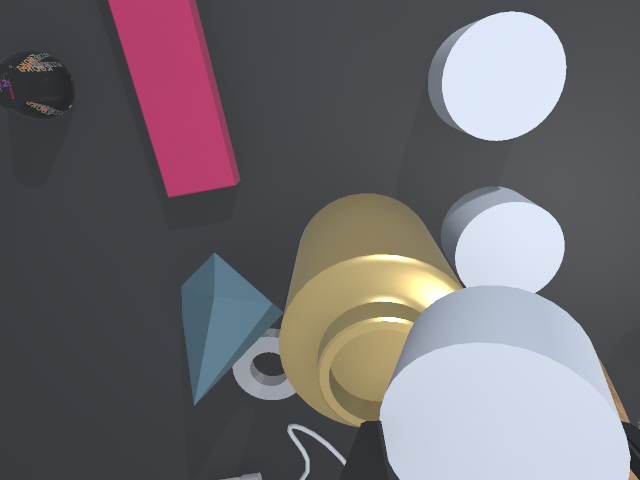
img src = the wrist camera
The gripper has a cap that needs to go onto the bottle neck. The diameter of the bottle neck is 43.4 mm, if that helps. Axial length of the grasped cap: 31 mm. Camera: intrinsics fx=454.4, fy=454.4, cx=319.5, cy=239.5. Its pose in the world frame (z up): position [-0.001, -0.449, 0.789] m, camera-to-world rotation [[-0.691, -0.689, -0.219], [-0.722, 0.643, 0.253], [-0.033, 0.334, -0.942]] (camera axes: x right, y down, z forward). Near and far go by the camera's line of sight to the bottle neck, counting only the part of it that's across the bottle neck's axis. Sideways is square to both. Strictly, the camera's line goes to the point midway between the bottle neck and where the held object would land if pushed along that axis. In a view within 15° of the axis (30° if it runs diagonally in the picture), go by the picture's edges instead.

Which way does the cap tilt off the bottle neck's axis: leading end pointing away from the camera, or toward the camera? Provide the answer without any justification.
away
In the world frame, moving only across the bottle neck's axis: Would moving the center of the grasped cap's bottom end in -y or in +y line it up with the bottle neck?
+y
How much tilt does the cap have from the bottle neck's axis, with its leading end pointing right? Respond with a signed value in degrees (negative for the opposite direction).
17.2
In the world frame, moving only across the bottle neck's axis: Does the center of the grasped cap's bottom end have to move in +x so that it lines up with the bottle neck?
yes
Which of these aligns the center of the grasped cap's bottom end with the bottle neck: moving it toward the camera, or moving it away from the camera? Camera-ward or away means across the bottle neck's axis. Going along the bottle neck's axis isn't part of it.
away
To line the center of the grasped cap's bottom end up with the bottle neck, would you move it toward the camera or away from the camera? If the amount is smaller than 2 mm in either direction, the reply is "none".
away
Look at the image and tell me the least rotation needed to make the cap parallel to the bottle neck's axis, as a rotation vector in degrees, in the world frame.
[13, -14, 0]
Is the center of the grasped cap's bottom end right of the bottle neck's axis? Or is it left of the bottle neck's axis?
right
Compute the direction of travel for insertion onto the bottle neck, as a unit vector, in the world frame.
[0.00, 0.00, -1.00]
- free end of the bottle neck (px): (384, 378)
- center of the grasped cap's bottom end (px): (495, 368)
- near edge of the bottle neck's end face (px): (363, 324)
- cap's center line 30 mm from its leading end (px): (492, 445)
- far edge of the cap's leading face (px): (514, 446)
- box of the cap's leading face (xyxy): [405, 284, 599, 445]
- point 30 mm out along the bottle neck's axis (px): (395, 449)
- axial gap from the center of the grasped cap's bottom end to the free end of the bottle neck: 18 mm
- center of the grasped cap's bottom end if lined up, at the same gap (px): (390, 417)
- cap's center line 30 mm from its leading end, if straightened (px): (542, 455)
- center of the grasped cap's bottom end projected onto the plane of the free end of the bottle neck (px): (475, 333)
